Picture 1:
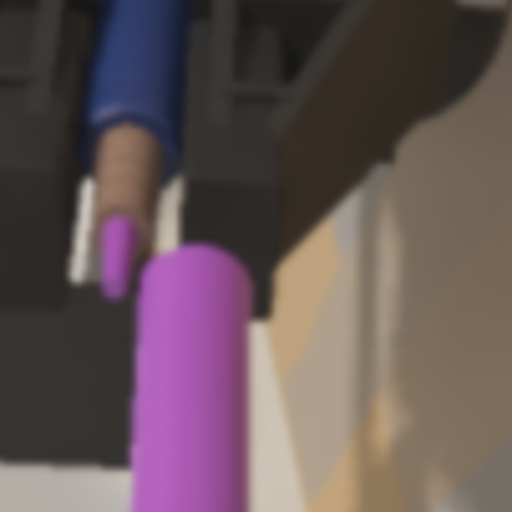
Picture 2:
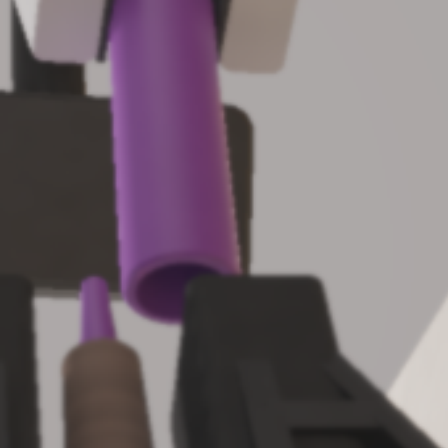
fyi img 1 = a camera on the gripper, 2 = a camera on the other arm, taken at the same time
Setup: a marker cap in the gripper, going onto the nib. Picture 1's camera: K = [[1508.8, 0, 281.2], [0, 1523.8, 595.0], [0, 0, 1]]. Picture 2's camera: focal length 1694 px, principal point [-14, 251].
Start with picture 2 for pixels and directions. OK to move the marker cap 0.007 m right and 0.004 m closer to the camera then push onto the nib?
No. That move goes the wrong way. Swing the marker cap's rear end 3 degrees left and 9 degrees farther from the camera, pivoting on its leading end. Shift the marker cap 0.007 m left and 0.004 m closer to the camera. Then push it straight on.
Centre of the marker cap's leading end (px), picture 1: [195, 284]
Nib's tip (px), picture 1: [114, 289]
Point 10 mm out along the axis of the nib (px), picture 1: [106, 356]
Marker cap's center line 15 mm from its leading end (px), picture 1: [193, 412]
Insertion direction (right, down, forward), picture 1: [-0.01, -0.73, 0.68]
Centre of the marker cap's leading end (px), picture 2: [181, 291]
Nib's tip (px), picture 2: [93, 286]
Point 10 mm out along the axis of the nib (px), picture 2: [86, 207]
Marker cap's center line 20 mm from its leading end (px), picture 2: [168, 116]
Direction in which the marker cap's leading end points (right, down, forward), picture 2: [-0.01, 0.77, -0.63]
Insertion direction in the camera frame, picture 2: [0.01, 0.66, -0.75]
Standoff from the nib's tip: 0.002 m
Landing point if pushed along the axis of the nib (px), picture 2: [184, 310]
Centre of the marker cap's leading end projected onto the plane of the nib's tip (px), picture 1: [196, 269]
